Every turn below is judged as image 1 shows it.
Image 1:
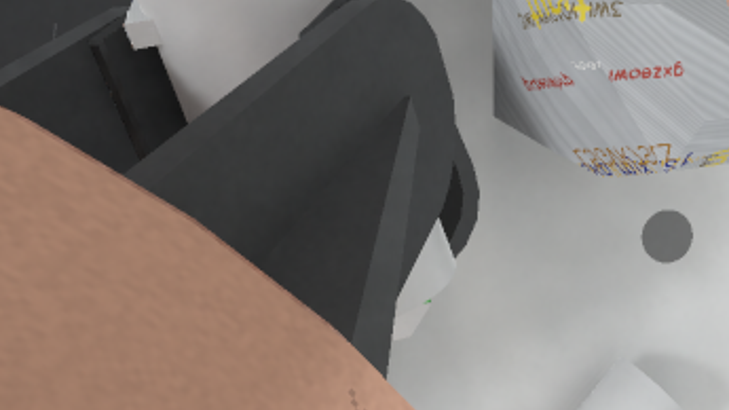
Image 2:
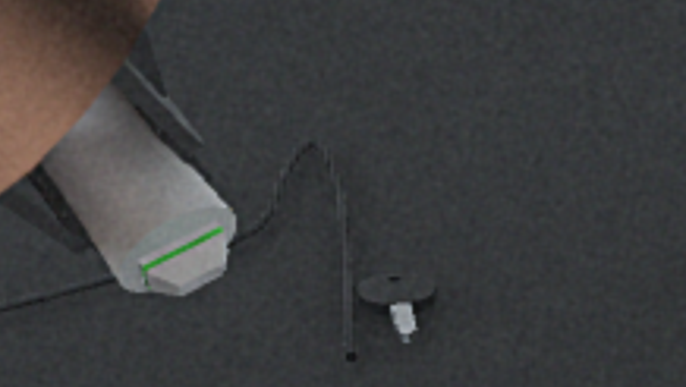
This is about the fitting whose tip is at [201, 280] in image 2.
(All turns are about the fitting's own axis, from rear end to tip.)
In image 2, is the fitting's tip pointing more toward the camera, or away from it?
toward

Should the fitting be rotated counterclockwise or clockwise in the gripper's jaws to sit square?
clockwise

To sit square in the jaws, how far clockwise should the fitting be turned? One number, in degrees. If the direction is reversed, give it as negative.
24
